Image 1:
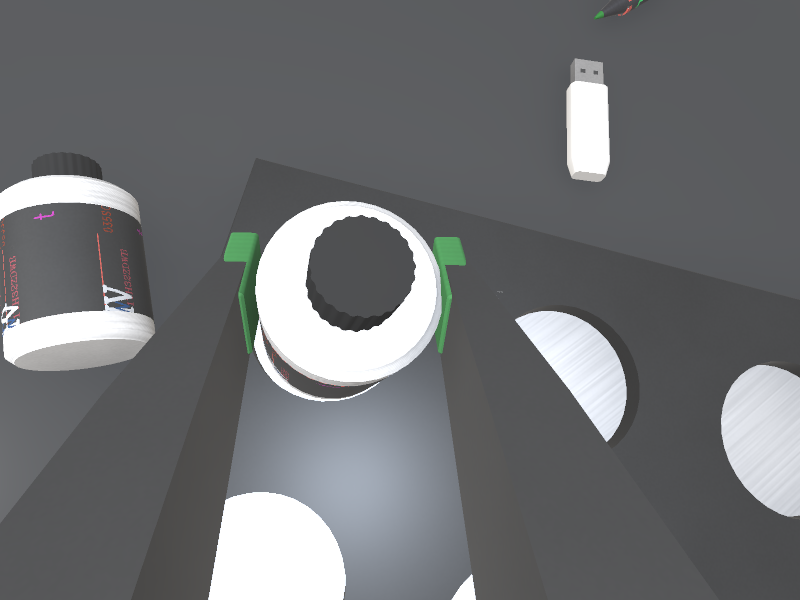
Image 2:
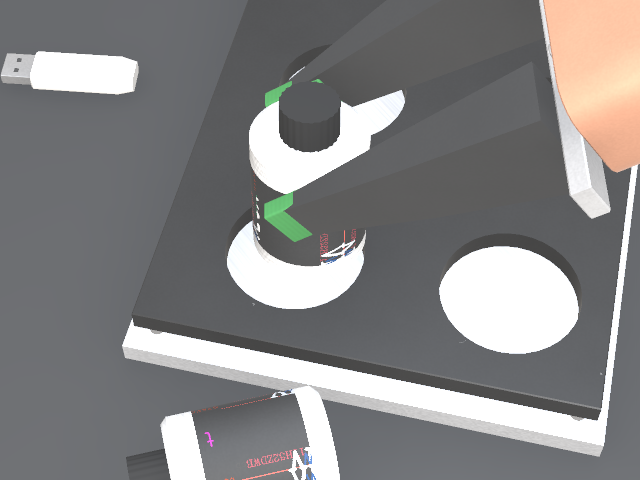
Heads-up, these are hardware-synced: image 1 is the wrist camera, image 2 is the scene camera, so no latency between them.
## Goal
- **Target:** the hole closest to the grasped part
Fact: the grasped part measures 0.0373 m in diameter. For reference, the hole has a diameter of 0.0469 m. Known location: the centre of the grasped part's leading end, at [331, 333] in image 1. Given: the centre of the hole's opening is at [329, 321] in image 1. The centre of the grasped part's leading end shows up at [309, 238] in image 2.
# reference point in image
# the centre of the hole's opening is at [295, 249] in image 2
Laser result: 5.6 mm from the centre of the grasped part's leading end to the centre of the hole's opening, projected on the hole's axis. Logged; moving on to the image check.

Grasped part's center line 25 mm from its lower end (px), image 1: [340, 313]
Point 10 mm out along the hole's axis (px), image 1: [328, 312]
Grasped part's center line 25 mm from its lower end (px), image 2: [309, 185]
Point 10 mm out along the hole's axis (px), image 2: [294, 232]
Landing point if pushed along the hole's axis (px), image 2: [309, 247]
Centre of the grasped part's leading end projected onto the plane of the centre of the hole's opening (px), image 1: [331, 337]
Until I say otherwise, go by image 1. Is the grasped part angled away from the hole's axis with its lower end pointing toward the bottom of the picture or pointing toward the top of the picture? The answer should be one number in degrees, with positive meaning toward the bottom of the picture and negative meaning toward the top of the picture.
0
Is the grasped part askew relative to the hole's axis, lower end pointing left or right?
Left
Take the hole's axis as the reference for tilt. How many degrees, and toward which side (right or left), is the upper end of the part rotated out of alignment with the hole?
7° to the right
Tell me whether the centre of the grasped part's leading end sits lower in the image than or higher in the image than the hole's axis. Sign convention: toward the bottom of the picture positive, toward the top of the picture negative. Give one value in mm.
5
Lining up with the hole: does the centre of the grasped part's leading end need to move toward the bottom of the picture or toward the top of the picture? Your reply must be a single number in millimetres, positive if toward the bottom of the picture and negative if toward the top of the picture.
-5
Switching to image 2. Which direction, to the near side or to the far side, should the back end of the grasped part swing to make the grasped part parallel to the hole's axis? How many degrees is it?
7 deg to the near side
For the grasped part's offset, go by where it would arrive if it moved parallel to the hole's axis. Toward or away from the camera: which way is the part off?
Away from the camera
